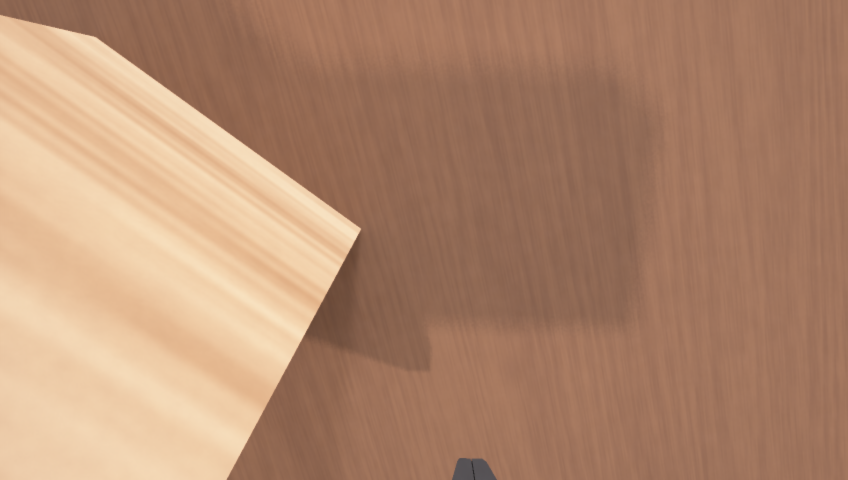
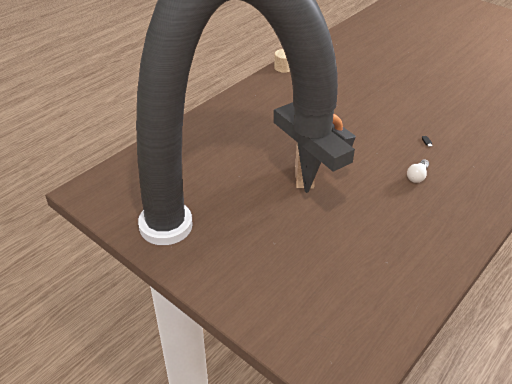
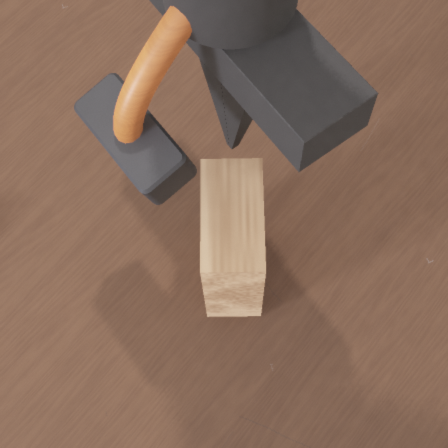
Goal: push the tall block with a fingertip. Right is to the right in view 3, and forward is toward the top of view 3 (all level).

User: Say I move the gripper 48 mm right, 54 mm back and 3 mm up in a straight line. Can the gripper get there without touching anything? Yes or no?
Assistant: Yes
